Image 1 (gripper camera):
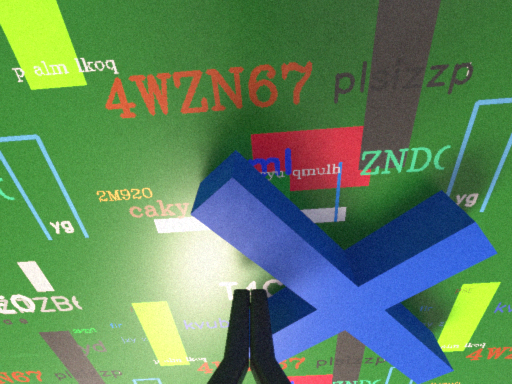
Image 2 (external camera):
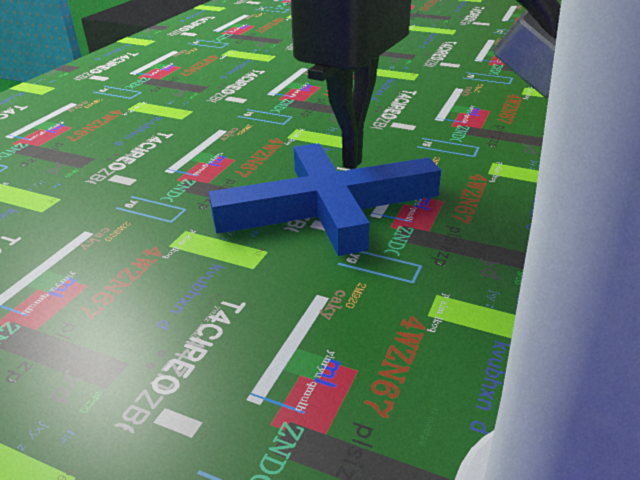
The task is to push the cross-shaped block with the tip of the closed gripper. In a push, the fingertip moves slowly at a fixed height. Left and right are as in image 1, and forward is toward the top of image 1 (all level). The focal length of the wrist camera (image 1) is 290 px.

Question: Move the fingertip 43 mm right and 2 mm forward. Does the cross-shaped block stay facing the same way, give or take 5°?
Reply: Yes.

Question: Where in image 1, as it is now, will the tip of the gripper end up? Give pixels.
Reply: [349, 292]

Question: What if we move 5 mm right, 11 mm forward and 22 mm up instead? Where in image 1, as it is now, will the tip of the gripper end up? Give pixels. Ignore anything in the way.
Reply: [262, 328]

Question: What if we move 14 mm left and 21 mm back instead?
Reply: [220, 326]

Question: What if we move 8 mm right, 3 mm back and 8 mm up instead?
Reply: [268, 316]
